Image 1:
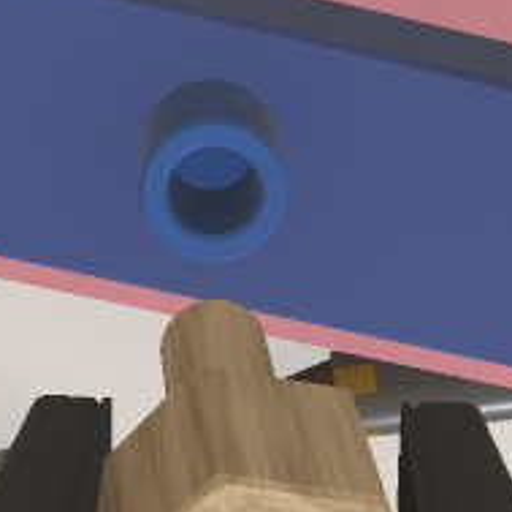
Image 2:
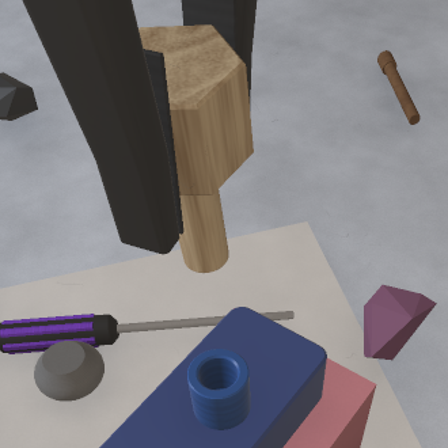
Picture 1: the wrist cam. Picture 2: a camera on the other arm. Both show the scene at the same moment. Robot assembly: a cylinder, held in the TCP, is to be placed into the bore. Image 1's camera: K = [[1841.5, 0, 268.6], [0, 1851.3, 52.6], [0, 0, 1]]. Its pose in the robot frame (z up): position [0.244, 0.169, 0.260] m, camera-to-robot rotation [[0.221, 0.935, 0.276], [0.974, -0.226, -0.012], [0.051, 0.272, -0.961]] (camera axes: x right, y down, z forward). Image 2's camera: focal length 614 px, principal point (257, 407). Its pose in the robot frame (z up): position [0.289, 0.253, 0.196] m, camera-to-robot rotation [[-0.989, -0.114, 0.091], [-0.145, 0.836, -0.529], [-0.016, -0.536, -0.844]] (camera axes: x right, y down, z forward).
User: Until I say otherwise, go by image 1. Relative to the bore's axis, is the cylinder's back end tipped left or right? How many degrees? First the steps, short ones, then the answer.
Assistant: Tip at (213, 348)
20 mm back along its center line: (234, 456)
If it were straight, that would be at (218, 449)
The difference has a component of 15.8 px right
At about 11.87 px/mm, that's 15.8 / 11.87 = 1.3 mm
Its back end leans asin(1.3 / 20) = 4° that way, so its tip points left
Answer: right, 4°
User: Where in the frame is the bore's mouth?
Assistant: (213, 192)
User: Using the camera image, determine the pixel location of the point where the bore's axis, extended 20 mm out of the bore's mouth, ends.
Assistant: (217, 257)
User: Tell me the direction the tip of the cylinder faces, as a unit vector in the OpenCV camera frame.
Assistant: [-0.12, -0.30, 0.95]
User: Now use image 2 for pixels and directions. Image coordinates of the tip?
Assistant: (206, 255)
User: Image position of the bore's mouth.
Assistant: (218, 372)
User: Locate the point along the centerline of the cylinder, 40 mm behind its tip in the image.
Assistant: (170, 83)
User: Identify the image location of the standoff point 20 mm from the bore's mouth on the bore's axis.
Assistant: (212, 325)
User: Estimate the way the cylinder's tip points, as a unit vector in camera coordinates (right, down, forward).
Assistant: [0.07, 0.49, 0.87]
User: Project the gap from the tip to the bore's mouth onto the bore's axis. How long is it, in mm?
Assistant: 42.7 mm
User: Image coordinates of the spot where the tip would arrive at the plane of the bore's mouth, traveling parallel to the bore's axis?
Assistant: (219, 369)
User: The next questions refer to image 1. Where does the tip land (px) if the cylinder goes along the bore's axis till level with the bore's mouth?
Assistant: (205, 192)
